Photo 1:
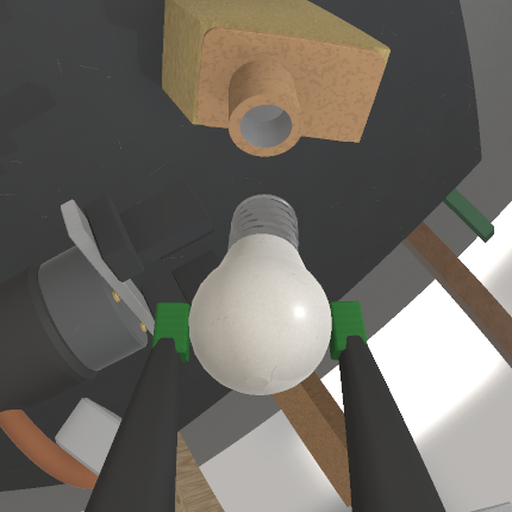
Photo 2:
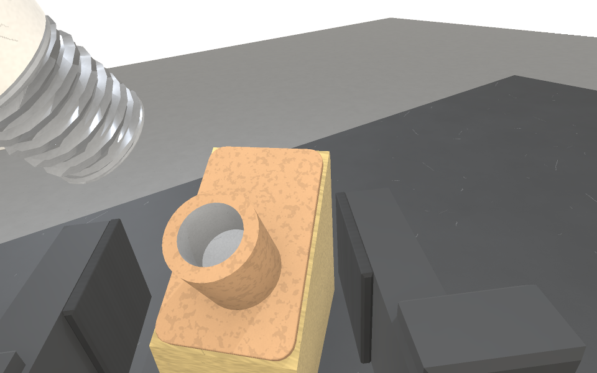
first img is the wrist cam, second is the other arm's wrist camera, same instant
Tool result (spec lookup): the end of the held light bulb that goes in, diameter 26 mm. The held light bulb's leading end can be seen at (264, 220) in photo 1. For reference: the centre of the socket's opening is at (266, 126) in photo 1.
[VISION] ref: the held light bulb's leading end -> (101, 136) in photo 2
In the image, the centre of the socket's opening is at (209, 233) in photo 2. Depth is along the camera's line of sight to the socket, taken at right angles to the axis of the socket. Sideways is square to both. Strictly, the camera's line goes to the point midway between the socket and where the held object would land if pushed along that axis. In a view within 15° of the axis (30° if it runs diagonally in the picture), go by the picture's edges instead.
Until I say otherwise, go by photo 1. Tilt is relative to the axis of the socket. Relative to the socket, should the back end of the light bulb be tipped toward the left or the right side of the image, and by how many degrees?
Toward the right side, 4 degrees
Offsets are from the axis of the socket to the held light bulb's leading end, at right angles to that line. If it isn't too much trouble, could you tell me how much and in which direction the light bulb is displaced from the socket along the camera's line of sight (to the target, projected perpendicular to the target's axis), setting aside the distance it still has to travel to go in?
0.8 mm toward the camera
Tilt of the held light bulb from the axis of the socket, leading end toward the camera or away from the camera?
away
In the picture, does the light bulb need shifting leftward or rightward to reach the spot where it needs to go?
It needs shifting rightward.
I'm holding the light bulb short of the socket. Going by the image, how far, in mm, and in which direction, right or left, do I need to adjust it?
4.6 mm, right
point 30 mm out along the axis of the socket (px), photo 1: (270, 163)
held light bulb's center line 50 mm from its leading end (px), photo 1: (260, 315)
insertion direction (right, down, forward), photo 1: [0.00, -0.73, 0.69]
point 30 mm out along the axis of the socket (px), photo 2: (175, 195)
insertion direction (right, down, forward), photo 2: [0.17, 0.50, 0.85]
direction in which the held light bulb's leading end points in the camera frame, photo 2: [0.35, 0.41, 0.84]
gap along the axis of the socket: 66.6 mm
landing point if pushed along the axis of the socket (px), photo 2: (207, 244)
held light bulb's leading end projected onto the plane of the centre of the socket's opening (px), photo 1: (257, 126)
